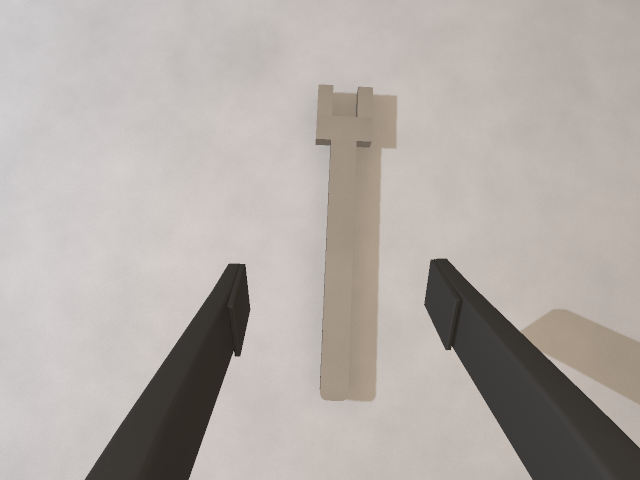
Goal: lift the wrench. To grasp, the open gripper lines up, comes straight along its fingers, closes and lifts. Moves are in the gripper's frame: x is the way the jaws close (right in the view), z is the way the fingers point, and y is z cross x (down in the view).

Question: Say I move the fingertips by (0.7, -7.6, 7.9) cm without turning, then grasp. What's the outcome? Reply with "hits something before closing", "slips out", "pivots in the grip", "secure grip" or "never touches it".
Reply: never touches it
